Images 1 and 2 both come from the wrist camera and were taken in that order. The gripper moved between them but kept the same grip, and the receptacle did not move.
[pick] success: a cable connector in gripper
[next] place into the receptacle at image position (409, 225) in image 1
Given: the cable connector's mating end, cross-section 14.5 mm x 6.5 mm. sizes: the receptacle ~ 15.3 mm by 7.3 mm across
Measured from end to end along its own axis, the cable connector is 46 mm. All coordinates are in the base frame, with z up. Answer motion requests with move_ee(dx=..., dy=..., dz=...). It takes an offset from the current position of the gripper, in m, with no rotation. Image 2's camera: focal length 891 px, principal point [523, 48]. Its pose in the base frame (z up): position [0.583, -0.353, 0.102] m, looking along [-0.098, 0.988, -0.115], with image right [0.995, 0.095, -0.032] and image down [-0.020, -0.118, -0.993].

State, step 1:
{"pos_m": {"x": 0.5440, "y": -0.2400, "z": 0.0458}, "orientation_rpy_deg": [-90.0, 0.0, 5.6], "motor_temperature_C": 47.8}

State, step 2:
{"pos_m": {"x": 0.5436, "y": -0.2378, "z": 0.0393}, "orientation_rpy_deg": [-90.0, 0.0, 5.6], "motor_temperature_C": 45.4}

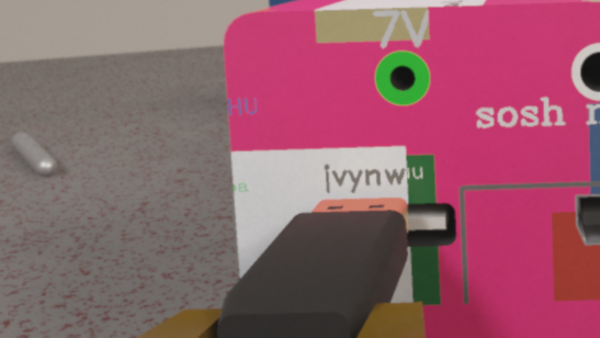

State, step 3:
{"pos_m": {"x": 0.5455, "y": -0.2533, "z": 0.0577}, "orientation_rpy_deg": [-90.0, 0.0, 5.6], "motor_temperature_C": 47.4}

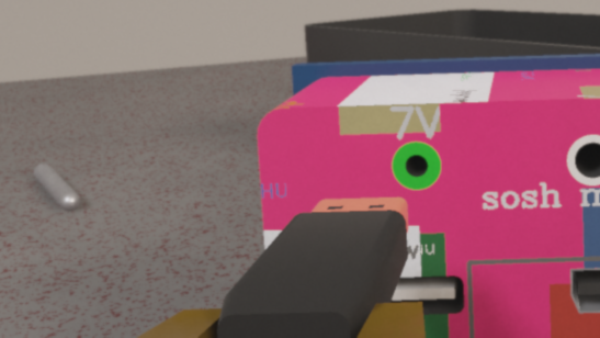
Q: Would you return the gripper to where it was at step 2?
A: move_ee(dx=-0.0019, dy=0.0155, dz=-0.0184)
